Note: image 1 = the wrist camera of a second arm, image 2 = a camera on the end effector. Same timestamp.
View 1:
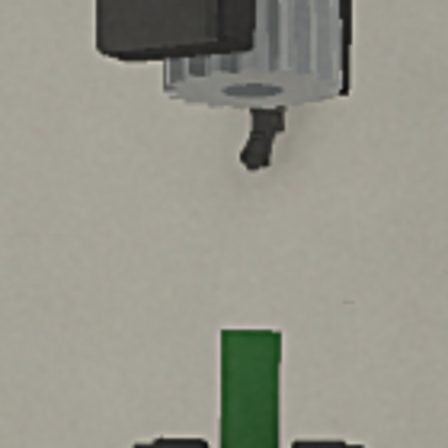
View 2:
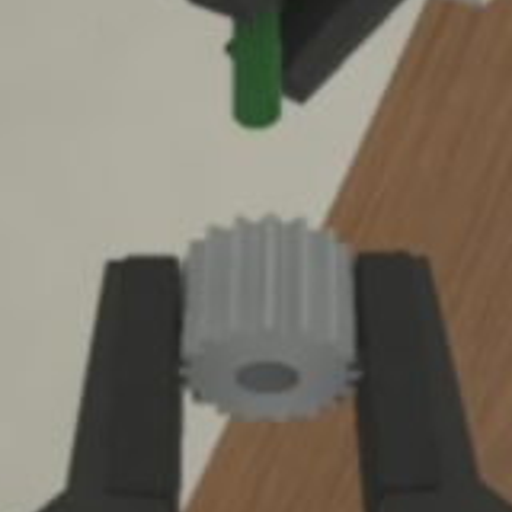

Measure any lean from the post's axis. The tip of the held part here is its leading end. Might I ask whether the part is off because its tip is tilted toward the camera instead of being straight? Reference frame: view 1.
Yes

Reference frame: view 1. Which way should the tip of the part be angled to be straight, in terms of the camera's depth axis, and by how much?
Away from the camera, 2°

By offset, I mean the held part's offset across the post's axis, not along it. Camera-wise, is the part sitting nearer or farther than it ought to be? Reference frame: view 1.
nearer
